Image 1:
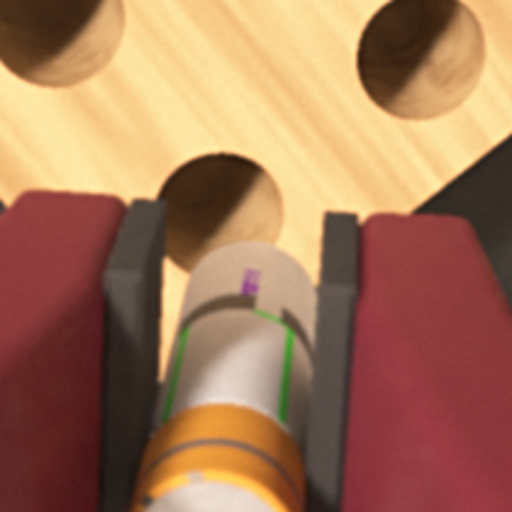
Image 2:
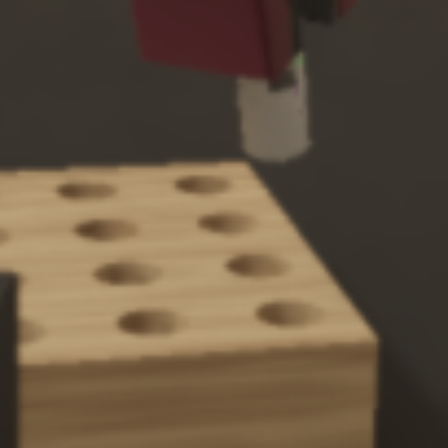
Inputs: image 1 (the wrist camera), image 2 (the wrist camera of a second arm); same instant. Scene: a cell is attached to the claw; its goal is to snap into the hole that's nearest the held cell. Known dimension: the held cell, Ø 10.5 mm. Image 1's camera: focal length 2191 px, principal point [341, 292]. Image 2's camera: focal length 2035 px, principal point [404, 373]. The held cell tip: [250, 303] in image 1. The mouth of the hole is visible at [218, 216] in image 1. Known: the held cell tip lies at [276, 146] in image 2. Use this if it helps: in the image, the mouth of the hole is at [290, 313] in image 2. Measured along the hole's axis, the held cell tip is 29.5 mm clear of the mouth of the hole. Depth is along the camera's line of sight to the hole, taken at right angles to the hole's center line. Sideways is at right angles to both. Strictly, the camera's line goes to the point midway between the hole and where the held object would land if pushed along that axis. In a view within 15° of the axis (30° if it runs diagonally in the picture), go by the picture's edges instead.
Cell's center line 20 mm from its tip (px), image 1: [235, 400]
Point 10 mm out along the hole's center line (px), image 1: [236, 250]
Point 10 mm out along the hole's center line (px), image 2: [291, 257]
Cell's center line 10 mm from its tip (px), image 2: [272, 91]
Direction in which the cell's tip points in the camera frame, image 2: [0.04, 0.82, 0.57]
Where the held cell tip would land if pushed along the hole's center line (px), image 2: [272, 315]
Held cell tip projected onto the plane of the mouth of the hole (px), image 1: [195, 193]
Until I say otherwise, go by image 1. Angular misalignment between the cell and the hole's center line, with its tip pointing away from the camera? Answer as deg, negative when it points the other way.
6
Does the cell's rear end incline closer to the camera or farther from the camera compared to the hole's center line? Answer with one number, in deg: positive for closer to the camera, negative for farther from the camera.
6
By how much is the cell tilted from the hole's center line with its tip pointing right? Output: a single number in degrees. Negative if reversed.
11
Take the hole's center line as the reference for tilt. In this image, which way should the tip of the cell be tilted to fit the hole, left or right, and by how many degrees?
Left, 11 degrees
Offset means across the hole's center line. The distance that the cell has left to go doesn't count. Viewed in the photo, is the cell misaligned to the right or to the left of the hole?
Left
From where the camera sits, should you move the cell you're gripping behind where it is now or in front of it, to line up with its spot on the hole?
Behind
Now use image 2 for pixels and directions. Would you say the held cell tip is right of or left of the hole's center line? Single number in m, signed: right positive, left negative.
-0.0030
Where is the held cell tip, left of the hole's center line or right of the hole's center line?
Left
